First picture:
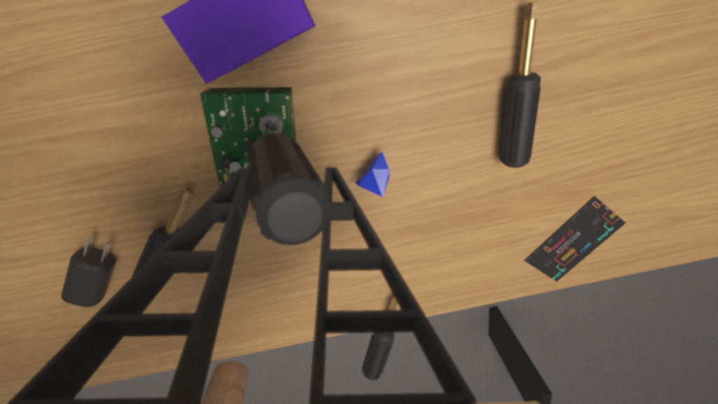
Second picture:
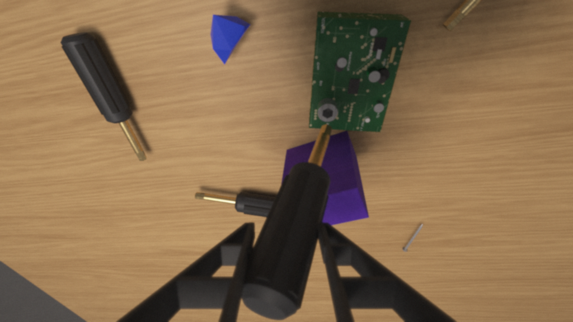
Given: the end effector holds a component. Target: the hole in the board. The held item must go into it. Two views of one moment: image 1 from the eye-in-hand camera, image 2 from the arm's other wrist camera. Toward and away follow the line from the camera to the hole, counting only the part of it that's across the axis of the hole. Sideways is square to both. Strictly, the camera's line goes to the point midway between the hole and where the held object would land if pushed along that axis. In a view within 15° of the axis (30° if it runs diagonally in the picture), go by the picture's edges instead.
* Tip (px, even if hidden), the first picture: [268, 134]
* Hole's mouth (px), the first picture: [270, 126]
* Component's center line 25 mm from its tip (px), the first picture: [271, 144]
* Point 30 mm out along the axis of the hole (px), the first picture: [263, 141]
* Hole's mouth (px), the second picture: [327, 113]
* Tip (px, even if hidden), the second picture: [326, 128]
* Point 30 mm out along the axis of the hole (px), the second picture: [329, 136]
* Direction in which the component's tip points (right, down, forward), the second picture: [0.30, -0.63, 0.72]
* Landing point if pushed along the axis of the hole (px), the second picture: [325, 114]
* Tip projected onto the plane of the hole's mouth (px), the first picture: [272, 125]
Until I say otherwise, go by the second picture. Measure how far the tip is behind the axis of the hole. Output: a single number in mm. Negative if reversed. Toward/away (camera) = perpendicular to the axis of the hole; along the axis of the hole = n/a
0.5
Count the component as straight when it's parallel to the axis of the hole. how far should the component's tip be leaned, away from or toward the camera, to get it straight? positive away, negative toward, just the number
+2°
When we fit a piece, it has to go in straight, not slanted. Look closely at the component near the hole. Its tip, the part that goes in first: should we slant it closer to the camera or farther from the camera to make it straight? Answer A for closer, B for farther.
B
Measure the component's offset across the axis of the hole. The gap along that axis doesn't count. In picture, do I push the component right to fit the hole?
Yes
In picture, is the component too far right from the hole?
No
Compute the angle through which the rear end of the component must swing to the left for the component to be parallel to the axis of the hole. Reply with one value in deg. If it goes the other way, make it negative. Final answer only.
-13
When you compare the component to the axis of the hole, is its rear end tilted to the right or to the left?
Left
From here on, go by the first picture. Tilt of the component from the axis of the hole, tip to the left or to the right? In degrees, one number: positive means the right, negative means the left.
-8
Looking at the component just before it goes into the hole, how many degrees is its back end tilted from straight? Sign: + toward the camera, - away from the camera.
+10°
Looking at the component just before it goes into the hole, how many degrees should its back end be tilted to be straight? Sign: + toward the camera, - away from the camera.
-10°
